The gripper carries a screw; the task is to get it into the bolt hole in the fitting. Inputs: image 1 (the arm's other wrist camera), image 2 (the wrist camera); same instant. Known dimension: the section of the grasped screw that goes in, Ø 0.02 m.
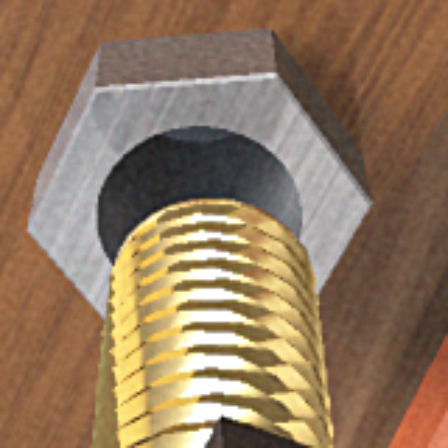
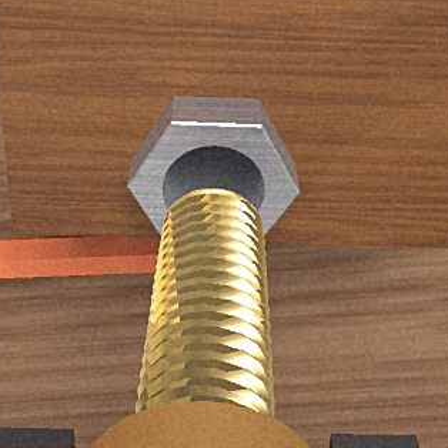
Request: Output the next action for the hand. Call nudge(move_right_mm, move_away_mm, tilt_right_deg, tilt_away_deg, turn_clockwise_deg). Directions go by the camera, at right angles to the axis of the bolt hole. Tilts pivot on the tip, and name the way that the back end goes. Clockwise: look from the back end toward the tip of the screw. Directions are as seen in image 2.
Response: nudge(0.0, -1.3, 1, 0, 0)
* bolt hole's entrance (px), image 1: (199, 219)
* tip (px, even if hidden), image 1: (211, 282)
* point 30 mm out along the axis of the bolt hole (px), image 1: (199, 392)
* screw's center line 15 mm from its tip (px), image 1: (212, 376)
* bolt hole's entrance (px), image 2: (213, 190)
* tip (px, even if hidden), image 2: (213, 228)
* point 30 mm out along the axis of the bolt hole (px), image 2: (212, 286)
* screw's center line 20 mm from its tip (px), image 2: (210, 297)
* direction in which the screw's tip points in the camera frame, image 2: [0.02, -0.44, 0.90]
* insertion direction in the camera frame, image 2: [0.00, -0.44, 0.90]
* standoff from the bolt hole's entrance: 11.5 mm
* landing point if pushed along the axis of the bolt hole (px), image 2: (213, 195)
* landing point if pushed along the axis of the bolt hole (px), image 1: (210, 223)
